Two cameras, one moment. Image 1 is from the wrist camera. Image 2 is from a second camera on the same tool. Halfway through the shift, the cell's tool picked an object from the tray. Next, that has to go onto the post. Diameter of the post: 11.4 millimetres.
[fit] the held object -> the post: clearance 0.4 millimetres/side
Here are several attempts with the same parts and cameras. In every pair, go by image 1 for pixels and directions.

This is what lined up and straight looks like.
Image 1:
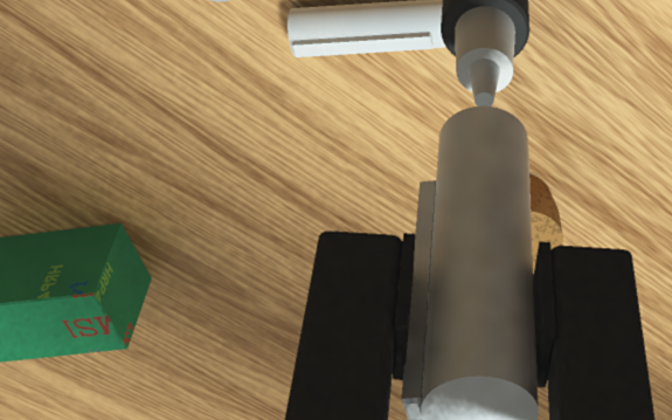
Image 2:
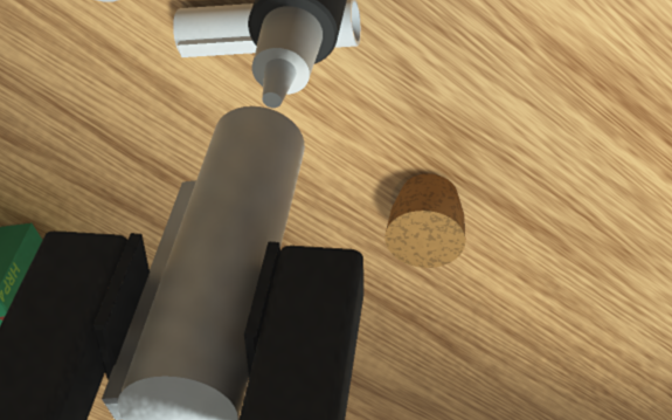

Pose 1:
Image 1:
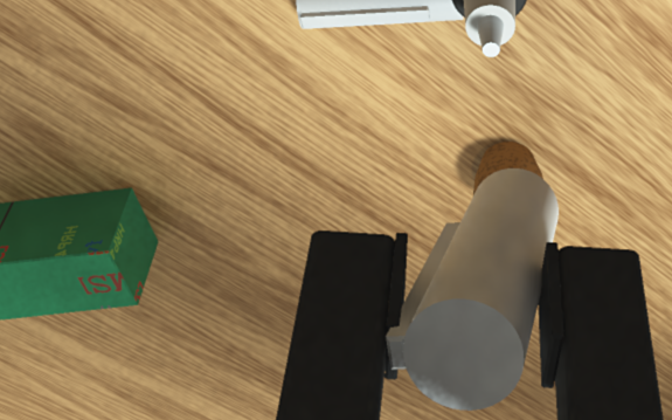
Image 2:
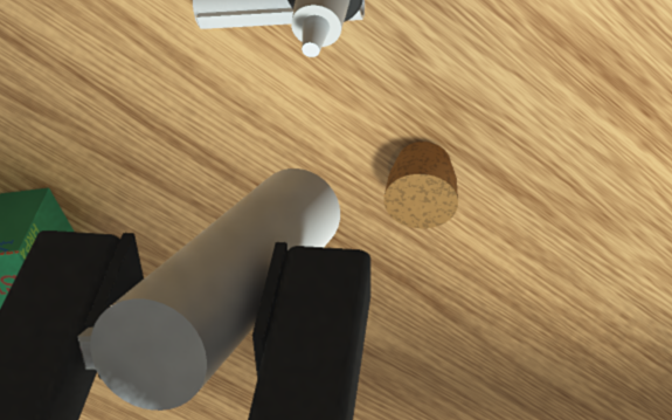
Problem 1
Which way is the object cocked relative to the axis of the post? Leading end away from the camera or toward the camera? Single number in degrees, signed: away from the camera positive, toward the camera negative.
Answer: 25

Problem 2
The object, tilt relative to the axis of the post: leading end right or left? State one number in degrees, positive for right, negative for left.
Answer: 8

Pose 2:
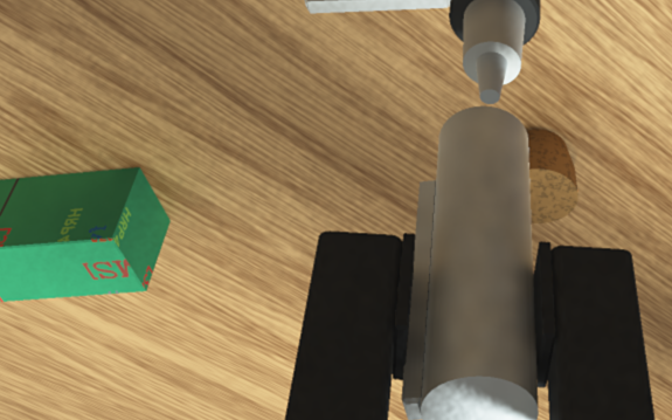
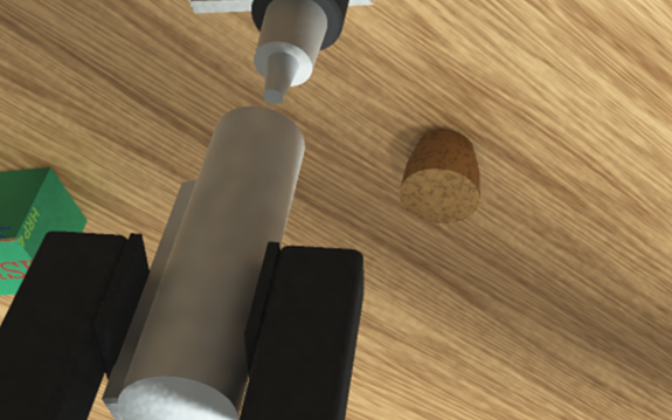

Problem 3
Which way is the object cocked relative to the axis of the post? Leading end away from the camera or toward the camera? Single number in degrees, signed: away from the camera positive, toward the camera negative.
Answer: 5

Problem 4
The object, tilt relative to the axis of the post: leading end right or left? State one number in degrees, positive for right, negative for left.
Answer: -2

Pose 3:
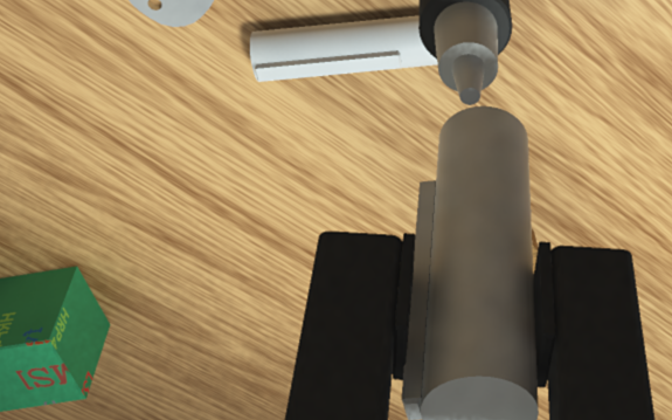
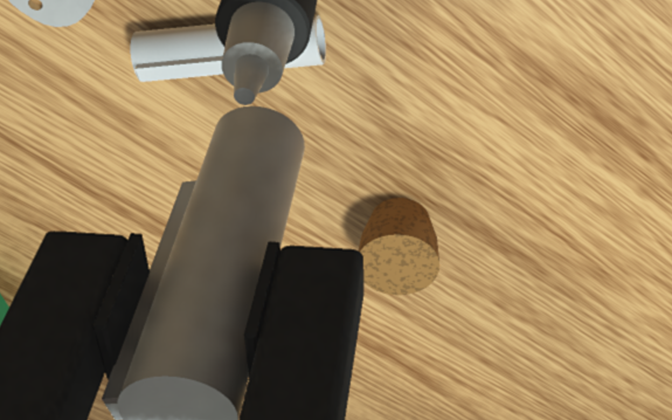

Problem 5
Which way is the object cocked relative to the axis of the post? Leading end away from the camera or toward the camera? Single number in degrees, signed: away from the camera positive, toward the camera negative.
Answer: -2

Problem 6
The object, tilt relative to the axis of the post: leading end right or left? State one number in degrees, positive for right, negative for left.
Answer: 3

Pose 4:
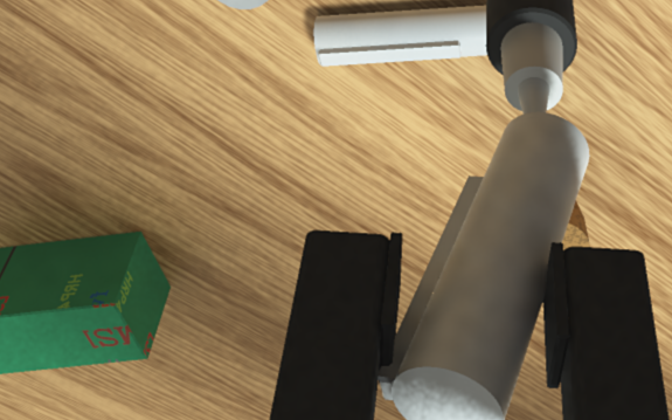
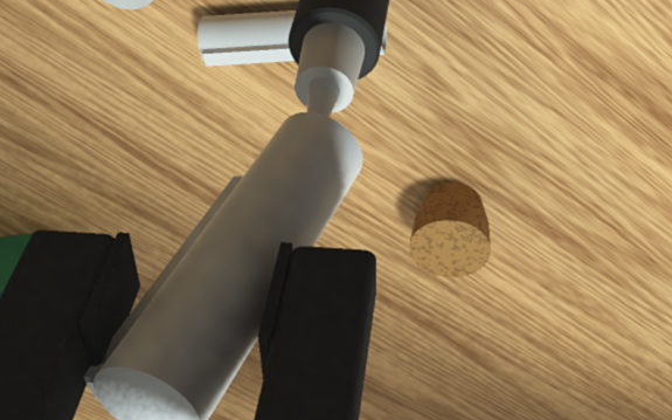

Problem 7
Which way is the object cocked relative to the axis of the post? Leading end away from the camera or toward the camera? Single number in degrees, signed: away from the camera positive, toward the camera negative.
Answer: 2

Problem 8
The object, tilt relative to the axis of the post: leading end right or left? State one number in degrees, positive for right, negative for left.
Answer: 15
